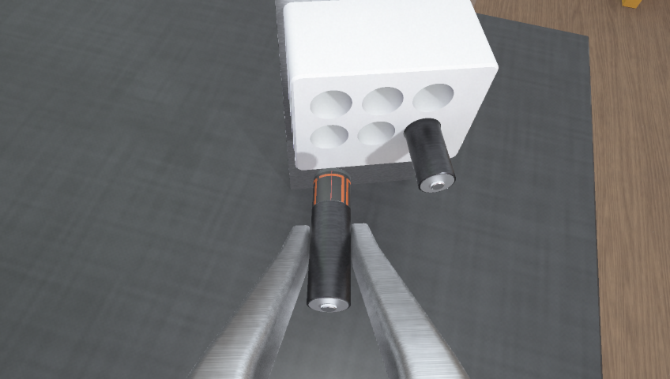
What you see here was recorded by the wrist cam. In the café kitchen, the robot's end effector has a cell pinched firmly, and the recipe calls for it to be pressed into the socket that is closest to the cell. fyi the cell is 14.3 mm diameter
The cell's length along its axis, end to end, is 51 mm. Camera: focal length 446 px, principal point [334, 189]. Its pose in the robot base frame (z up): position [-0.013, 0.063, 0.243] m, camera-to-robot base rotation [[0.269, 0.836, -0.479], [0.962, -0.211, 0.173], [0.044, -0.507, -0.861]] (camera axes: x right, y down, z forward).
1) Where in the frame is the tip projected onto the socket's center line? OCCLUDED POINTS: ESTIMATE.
[334, 173]
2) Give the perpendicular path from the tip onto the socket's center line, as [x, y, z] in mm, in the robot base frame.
[0.1, 0.8, 3.4]
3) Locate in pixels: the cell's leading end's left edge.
[313, 178]
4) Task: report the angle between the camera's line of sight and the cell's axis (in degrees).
54.9°
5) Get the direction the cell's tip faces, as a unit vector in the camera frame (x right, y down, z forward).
[0.02, -0.83, 0.55]
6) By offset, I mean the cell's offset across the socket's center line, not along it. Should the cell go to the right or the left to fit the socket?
It should go to the right.
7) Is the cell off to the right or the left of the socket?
It's off to the left.
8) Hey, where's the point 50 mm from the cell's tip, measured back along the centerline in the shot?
[328, 305]
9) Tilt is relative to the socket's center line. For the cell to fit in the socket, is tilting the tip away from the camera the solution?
No
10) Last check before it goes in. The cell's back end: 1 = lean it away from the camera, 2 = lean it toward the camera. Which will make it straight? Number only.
1
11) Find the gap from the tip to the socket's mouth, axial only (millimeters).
17.0 mm
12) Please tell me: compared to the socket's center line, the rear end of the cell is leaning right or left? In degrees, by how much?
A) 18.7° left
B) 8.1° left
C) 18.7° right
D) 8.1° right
B
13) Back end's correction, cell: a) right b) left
a
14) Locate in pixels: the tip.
[332, 178]
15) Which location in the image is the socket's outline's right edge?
[348, 134]
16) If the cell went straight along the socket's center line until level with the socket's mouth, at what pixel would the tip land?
[327, 142]
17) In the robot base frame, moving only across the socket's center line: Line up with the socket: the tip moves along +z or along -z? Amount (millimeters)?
+z, 3.4 mm
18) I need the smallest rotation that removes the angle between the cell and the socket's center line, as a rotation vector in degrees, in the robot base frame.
[0, 3, 9]
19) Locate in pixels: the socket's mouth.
[329, 137]
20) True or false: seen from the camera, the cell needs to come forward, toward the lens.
True
